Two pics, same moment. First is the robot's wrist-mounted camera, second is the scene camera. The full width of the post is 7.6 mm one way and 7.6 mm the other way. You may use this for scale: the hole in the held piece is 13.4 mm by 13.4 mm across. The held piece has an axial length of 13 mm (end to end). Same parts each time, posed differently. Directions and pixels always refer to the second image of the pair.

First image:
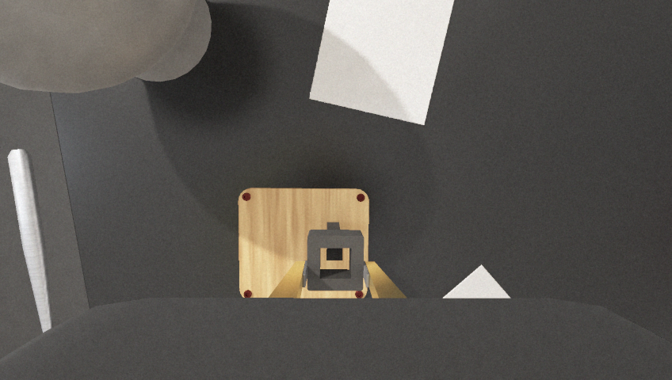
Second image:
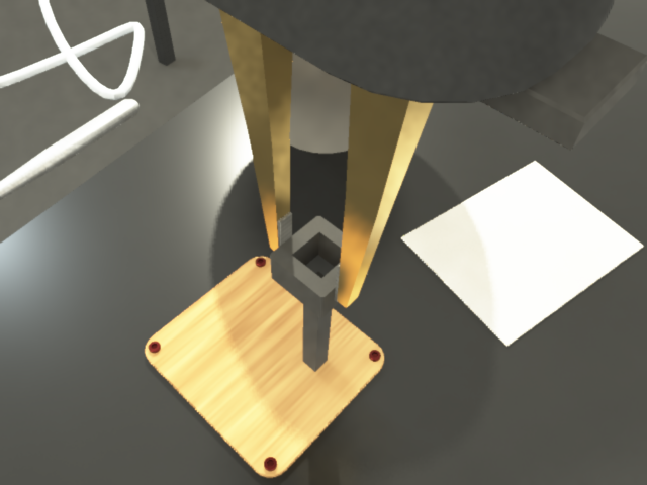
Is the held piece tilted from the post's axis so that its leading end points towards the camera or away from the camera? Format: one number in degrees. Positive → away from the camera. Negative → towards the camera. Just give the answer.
0
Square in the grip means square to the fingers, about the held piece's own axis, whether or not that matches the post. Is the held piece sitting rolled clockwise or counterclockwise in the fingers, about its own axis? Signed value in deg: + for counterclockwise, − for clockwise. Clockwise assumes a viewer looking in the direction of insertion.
0
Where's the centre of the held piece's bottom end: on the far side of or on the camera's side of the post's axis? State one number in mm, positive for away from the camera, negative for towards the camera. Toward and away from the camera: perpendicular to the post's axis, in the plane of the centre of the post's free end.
0
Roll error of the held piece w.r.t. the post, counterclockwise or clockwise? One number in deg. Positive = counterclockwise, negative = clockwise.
0
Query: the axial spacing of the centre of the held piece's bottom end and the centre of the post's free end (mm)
4 mm

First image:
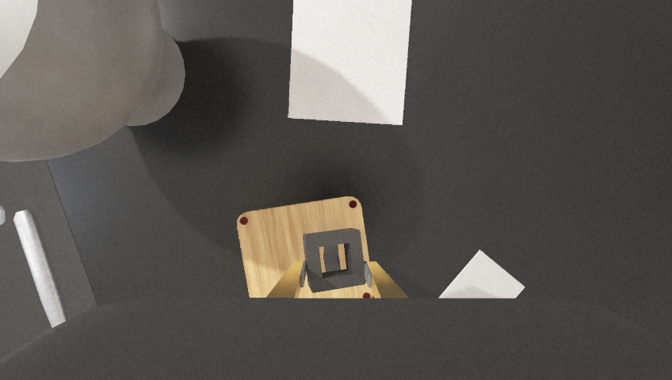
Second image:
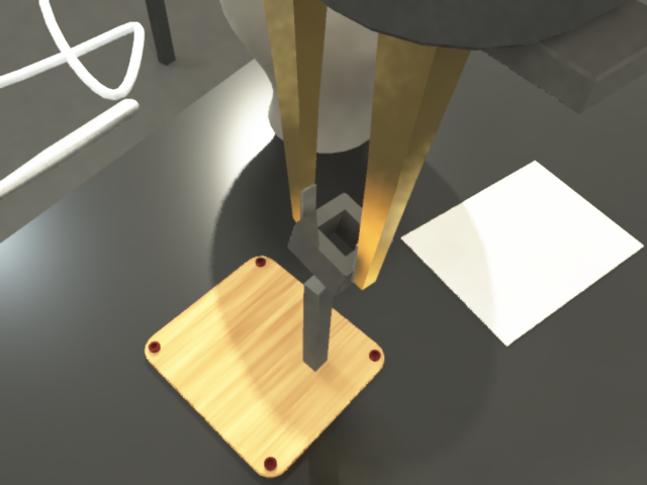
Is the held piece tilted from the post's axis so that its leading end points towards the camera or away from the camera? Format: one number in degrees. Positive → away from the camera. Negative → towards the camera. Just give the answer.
2
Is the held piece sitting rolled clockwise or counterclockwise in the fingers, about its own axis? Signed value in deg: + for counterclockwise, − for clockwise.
7
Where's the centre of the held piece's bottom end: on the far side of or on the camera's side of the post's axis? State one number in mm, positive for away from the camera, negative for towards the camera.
5
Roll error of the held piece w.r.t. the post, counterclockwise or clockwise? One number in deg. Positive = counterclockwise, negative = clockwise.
-3
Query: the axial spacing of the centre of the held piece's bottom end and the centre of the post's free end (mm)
11 mm
